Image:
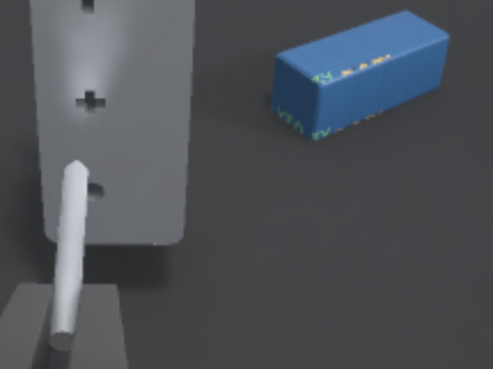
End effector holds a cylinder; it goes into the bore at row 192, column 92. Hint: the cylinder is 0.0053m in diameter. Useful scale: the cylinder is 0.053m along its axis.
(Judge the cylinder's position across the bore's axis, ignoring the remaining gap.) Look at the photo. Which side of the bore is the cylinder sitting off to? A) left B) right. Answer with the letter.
A

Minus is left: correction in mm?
4.3 mm

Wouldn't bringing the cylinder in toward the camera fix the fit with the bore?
No

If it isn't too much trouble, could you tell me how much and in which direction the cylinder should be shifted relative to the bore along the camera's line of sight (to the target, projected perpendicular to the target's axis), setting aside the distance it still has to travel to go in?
15.7 mm away from the camera
